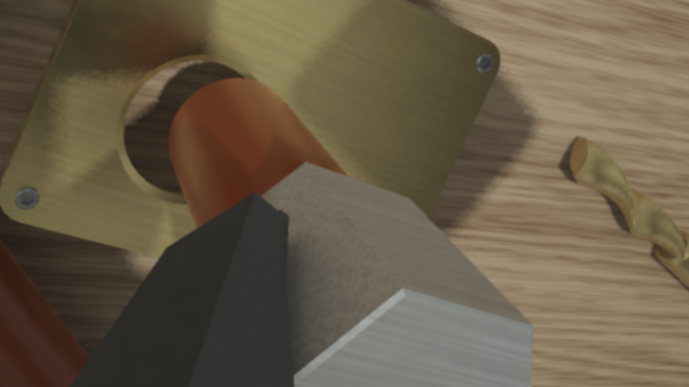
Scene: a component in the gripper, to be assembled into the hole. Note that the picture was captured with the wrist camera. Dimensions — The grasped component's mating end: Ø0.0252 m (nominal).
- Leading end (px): (232, 138)
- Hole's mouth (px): (197, 131)
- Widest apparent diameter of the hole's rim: 145 px
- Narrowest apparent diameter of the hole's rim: 130 px
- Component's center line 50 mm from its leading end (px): (309, 268)
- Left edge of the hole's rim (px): (124, 140)
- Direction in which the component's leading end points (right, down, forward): [-0.32, -0.27, 0.91]
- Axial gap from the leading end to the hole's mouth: 0.015 m
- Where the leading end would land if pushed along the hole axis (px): (214, 115)
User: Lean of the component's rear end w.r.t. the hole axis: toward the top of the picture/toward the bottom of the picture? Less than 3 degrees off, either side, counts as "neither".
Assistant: neither
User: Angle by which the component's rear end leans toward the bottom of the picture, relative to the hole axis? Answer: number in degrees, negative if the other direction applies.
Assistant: 1
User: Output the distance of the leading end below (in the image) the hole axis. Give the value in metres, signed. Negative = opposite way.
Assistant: -0.003
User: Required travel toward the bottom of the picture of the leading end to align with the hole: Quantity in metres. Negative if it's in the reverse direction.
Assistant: 0.003
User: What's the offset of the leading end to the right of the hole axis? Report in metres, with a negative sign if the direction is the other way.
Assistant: 0.004
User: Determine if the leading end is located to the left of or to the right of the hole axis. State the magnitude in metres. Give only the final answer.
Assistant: Right, 0.004 m
